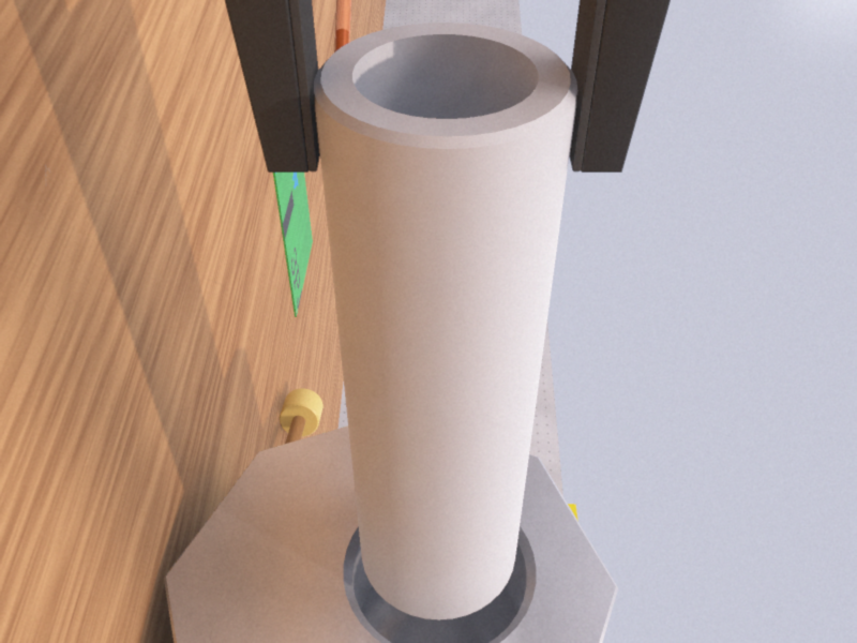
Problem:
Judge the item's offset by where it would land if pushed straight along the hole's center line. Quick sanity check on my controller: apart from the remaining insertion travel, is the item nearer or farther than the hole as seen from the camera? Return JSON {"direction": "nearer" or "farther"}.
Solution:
{"direction": "farther"}
